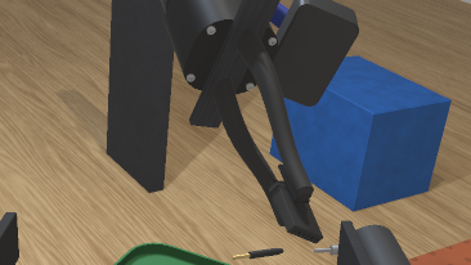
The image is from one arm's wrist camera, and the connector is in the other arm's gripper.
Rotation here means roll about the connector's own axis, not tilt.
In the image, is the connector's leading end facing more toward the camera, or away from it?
toward

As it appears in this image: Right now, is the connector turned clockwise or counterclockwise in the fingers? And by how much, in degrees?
19.9 degrees clockwise
